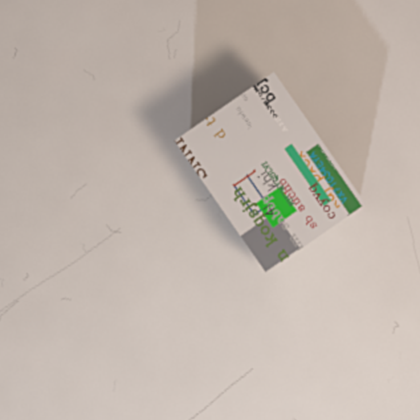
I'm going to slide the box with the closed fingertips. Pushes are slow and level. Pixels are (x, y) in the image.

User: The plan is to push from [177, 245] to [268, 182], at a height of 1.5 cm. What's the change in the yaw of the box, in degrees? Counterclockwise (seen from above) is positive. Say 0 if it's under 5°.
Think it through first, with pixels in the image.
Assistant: In the image, it goes mostly right.
The center of mass is at [271, 177].
The push's line passes through the center of mass.
Pushing right, through the center of mass, slides it with almost no turn.
Answer: 0
